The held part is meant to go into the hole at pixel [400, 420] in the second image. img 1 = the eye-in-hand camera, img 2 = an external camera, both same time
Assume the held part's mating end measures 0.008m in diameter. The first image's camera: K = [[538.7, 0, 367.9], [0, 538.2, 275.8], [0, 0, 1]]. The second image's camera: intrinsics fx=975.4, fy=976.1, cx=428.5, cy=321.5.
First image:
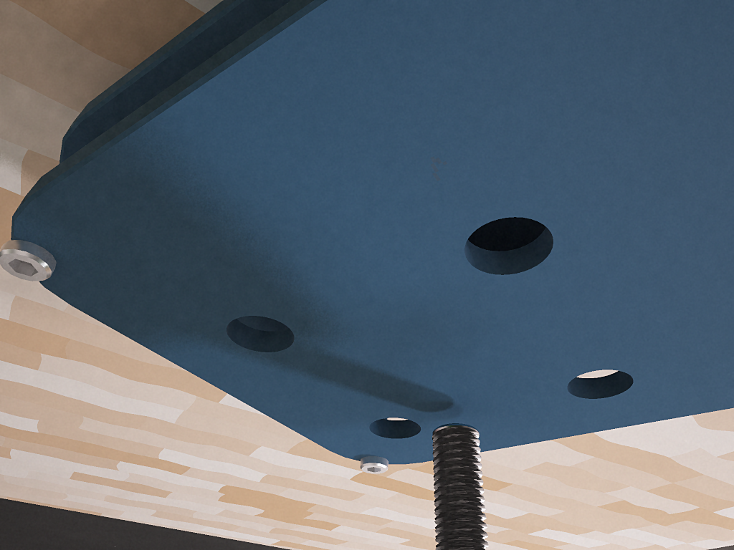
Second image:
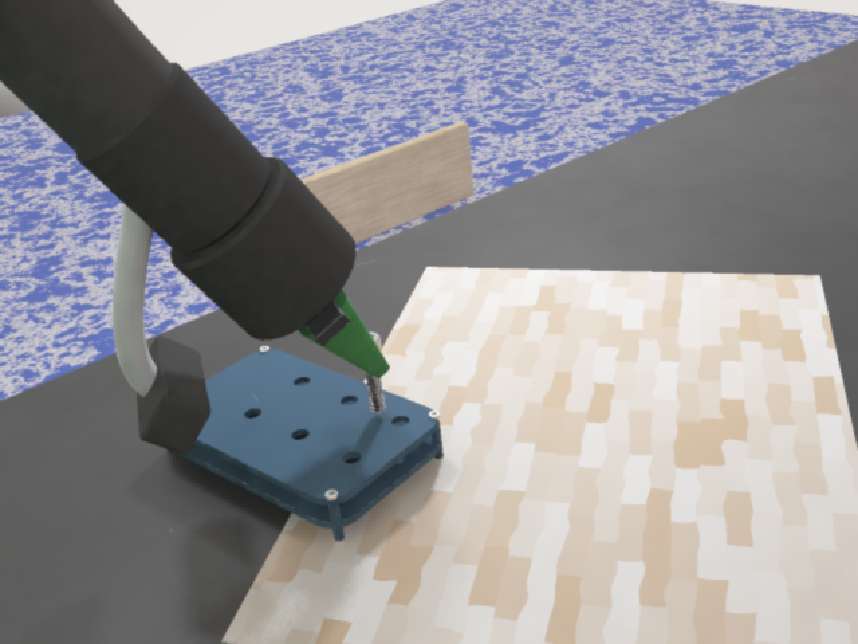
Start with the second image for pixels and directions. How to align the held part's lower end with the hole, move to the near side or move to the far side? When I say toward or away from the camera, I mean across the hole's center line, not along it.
Near side
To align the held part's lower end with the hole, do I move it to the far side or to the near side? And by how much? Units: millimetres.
Near side, 8.0 mm
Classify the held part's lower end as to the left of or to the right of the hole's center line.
Left
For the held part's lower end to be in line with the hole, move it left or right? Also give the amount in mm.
Right, 10.7 mm
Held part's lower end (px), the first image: [455, 432]
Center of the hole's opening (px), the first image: [394, 428]
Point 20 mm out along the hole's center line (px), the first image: [392, 546]
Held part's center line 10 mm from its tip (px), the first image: [458, 493]
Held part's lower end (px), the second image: [378, 409]
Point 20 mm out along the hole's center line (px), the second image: [396, 388]
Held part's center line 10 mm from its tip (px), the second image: [375, 393]
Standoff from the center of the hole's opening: 3.9 mm
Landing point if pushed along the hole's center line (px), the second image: [378, 415]
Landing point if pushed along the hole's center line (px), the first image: [454, 410]
